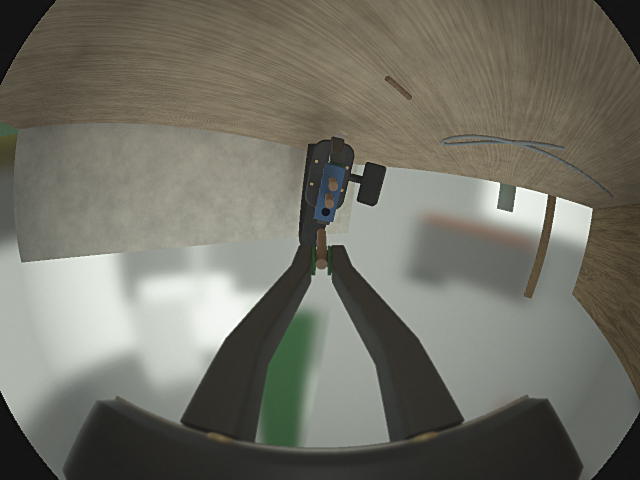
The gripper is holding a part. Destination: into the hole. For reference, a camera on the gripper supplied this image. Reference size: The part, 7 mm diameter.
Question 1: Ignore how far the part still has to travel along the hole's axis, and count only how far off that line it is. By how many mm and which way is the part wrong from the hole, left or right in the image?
3 mm left
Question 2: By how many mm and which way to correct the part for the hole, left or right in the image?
3 mm right
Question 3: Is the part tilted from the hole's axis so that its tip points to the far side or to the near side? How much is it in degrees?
0 degrees
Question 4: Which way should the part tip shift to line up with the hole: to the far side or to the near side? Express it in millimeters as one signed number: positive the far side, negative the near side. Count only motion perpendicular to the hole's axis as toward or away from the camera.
-9
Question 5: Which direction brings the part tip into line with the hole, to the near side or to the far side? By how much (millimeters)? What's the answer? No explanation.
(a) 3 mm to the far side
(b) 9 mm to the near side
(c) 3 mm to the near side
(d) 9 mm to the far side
b
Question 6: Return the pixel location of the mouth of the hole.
[325, 212]
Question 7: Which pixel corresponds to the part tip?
[321, 232]
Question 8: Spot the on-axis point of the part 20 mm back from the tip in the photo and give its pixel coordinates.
[321, 243]
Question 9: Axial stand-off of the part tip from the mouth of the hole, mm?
Unclear from this far: about 10 to 30 mm. A closer look would settle it.
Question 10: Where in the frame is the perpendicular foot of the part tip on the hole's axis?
[325, 221]
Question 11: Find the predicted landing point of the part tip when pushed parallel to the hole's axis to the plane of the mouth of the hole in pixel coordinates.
[322, 221]
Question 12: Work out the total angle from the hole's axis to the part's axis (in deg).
1 degree
